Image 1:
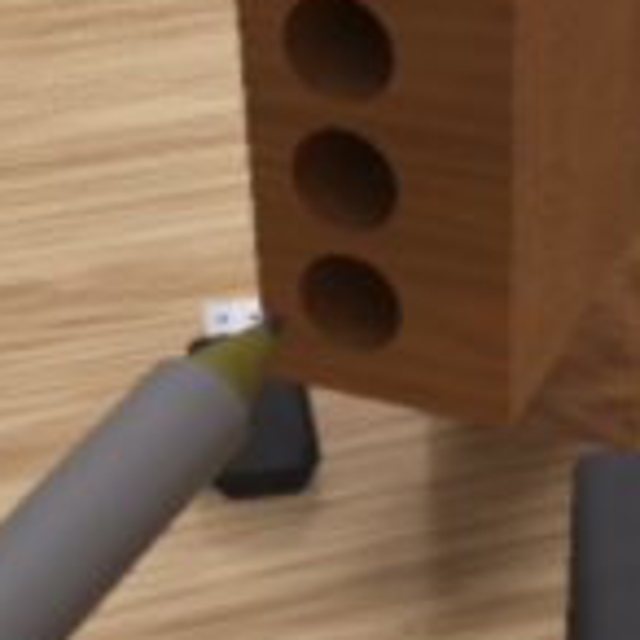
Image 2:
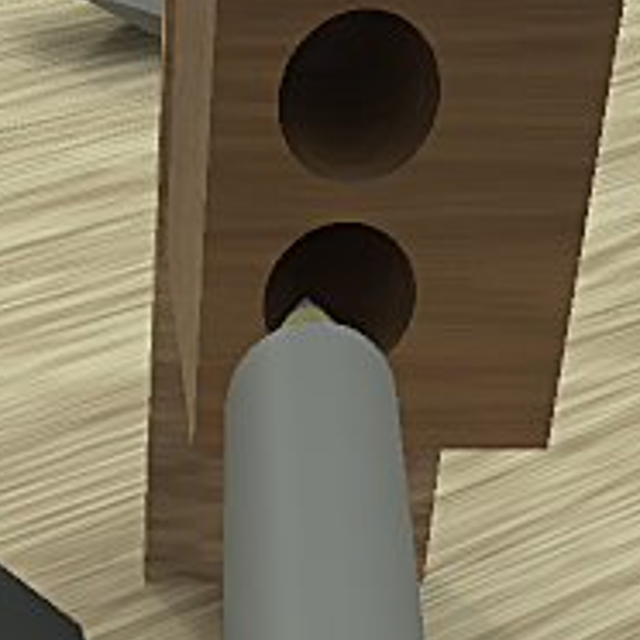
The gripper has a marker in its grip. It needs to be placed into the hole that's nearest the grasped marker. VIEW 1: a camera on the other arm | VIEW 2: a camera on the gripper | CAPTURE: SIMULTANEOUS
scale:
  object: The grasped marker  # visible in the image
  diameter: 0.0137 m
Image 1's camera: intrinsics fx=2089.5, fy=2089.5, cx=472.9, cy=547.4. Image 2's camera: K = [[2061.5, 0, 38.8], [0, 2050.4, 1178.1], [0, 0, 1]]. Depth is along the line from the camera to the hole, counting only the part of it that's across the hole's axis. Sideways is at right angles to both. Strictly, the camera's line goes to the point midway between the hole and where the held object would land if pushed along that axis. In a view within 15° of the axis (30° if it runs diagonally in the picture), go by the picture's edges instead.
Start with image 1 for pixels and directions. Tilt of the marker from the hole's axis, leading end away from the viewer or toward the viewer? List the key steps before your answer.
If it were straight, the marker would be seen about 42° from end-on
It's seen about 46° from end-on
Its back end leans 46 - 42 = 4° away from the viewer, so its leading end points toward the viewer
Answer: Toward
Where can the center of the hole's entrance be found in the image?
(349, 303)
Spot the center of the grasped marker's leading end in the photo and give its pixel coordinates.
(280, 317)
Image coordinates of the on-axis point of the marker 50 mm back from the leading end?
(47, 567)
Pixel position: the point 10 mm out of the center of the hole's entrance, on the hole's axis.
(316, 344)
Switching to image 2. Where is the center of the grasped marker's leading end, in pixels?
(305, 307)
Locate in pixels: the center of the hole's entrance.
(339, 301)
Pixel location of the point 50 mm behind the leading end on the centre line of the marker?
(320, 594)
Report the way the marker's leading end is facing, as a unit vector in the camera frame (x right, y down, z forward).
[0.07, -0.71, 0.70]
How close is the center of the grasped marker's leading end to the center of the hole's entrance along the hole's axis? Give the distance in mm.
10.6 mm
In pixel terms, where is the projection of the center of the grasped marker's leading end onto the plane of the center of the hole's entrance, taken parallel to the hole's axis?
(294, 265)
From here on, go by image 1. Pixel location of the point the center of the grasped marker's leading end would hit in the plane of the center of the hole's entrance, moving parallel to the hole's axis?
(316, 274)
